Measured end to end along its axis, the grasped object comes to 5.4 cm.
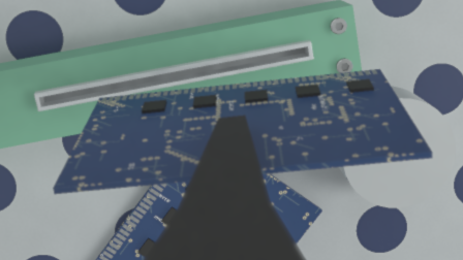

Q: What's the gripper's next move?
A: Tilt the grasped object's tail end 5 degrees right and 7 degrees up in the image, pivoting on its leading end. Turn it 3 degrees counterclockwise, as seen from its tail end. Move the grasped object 18.3 mm left. Then slide it straight in.
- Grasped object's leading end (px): [238, 85]
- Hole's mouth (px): [175, 76]
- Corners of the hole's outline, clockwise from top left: [40, 97], [306, 46], [308, 56], [42, 106]
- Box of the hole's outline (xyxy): [40, 46, 308, 106]
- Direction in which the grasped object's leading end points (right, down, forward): [0.02, -0.31, 0.95]
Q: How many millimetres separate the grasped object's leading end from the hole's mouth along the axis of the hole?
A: Unclear from nearly end-on: roughly 0 to 21 mm. A look from the side would help.
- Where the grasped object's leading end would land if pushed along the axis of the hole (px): [234, 77]
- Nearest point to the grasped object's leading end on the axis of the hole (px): [175, 85]
